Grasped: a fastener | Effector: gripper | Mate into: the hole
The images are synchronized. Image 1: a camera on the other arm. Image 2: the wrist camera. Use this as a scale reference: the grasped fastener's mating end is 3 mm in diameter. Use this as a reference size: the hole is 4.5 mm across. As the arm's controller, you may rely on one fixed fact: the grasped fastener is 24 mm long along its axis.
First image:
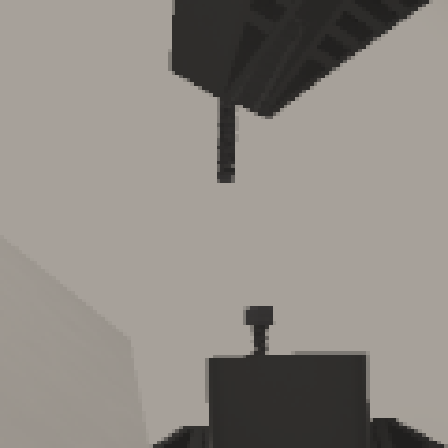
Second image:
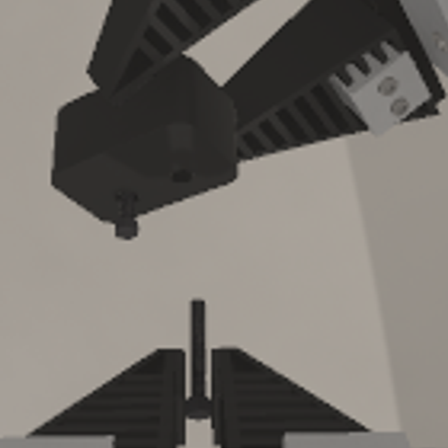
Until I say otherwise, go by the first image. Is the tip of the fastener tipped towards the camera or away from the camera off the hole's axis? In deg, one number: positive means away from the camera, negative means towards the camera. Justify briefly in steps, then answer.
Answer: Tip at (225, 181)
10 mm back along its center line: (227, 119)
If it were straight, that would be at (223, 119)
The difference has a component of 0.4 px towards the camera
At about 1.9 px/mm, that's 0.4 / 1.9 = 0.2 mm
Its rear end leans asin(0.2 / 10) = 1° that way, so its tip points away from the camera
Answer: +1

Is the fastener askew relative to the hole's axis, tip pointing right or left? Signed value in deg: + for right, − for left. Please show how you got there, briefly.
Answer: Tip at (225, 181)
10 mm back along its center line: (227, 119)
If it were straight, that would be at (223, 119)
The difference has a component of 3.7 px right
At about 6.51 px/mm, that's 3.7 / 6.51 = 0.6 mm
Its rear end leans asin(0.6 / 10) = 3° that way, so its tip points left
Answer: -3

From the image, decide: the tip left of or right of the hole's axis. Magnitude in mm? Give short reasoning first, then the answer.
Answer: Tip at (225, 181), hole at (258, 358)
Gap along the axis ≈ 27.6 mm
Pushed straight in, it lands at (232, 359)
Its miss has a component of 25.8 px left
Scale that way ≈ 6.62 px/mm
Offset = 25.8 / 6.62 = 3.9 mm
Answer: left, 3.9 mm
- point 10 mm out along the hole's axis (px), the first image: (255, 293)
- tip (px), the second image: (198, 302)
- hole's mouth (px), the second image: (182, 177)
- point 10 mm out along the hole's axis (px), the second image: (182, 217)
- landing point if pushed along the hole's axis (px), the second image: (195, 185)

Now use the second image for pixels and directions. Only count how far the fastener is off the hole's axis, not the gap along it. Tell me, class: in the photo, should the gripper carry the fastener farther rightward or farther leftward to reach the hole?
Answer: It should carry it farther leftward.

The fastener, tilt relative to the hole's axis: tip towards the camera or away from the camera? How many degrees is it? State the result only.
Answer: away, 3°

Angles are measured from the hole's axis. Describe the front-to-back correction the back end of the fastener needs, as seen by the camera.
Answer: Leaning away from the camera
